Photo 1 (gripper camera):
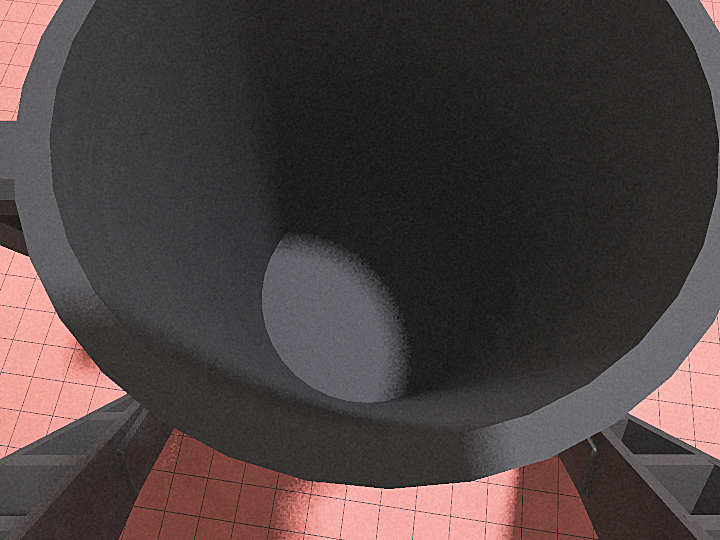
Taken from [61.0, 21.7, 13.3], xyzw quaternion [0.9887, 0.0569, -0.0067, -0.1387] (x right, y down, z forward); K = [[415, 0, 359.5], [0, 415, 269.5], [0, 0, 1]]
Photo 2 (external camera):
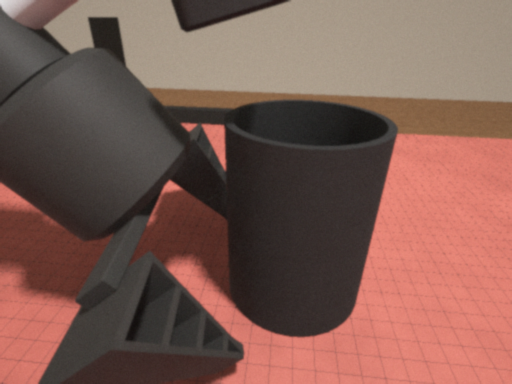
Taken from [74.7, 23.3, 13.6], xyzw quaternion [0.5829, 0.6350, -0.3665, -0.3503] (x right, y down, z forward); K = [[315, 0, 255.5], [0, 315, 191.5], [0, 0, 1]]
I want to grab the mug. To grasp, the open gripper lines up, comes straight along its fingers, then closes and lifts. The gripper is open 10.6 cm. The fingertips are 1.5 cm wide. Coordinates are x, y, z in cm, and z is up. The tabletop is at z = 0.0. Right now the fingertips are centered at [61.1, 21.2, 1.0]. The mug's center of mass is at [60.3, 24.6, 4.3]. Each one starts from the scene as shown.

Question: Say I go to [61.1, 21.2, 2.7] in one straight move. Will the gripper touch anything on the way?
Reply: No

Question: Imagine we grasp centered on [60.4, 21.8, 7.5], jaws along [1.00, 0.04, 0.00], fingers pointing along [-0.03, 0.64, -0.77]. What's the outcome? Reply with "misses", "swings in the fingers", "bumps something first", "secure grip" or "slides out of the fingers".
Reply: slides out of the fingers

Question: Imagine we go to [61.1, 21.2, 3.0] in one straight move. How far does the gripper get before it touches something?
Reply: All the way
